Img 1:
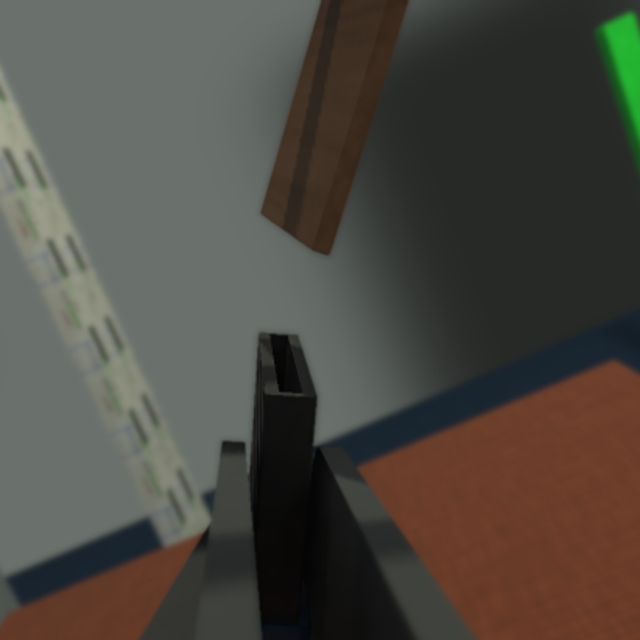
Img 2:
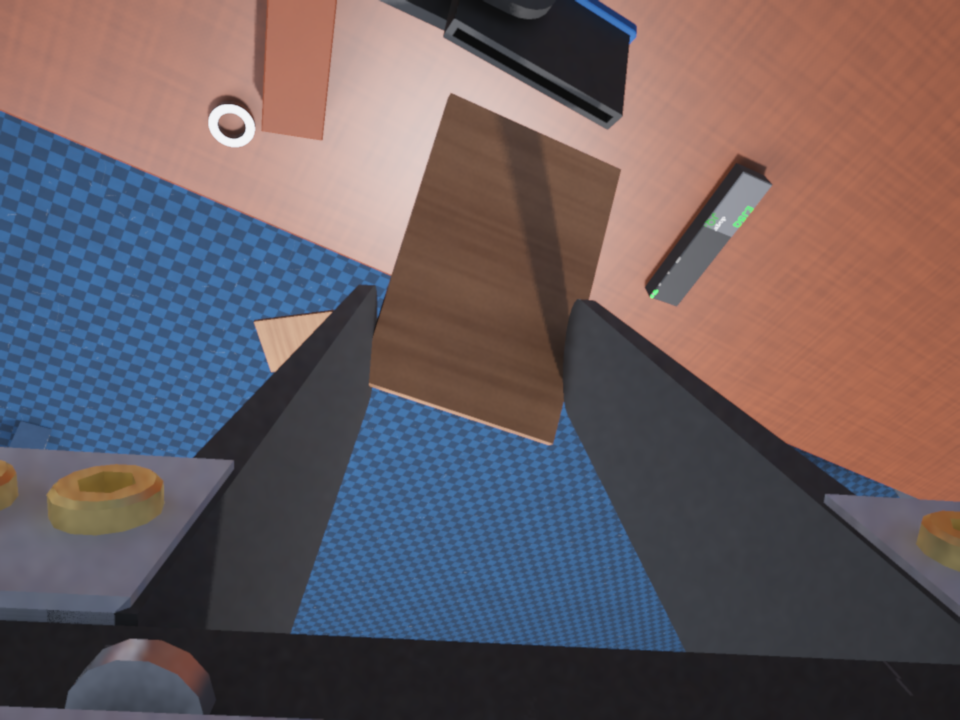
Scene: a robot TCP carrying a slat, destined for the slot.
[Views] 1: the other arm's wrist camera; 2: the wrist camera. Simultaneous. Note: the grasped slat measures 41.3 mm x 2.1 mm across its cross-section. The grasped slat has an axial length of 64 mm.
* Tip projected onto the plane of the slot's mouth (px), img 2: (545, 81)
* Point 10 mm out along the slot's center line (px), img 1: (289, 279)

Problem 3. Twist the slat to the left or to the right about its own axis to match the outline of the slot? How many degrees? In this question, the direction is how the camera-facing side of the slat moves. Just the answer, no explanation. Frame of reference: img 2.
7 deg right
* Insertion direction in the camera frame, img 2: [0.16, -0.89, 0.42]

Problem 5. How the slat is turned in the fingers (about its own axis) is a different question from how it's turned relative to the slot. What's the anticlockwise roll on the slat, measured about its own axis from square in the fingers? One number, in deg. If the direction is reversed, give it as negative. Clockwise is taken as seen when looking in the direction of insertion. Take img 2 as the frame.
-15
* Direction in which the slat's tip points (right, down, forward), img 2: [0.27, -0.94, 0.23]
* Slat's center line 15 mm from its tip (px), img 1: (326, 108)
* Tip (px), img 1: (290, 232)

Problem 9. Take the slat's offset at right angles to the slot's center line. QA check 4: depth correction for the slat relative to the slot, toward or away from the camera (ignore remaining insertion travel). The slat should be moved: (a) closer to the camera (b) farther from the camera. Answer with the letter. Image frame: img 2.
a

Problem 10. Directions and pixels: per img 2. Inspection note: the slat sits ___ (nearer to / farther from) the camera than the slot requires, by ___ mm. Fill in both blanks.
Farther from, 0.7 mm

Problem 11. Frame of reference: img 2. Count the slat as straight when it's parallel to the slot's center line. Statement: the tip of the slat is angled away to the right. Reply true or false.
true

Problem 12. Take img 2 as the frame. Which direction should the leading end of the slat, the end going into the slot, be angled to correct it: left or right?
left

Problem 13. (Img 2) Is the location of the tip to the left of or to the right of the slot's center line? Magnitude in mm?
2.2 mm right

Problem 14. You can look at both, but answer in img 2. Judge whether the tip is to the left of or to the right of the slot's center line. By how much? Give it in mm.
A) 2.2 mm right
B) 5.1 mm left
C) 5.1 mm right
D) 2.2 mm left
A
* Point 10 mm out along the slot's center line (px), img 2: (530, 111)
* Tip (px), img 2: (537, 133)
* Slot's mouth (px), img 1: (283, 359)
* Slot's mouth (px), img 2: (536, 78)

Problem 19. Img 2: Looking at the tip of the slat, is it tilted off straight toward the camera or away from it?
Toward
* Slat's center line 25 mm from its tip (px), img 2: (507, 237)
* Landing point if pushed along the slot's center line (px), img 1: (280, 356)
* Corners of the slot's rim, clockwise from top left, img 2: (457, 27), (613, 116), (606, 123), (451, 35)
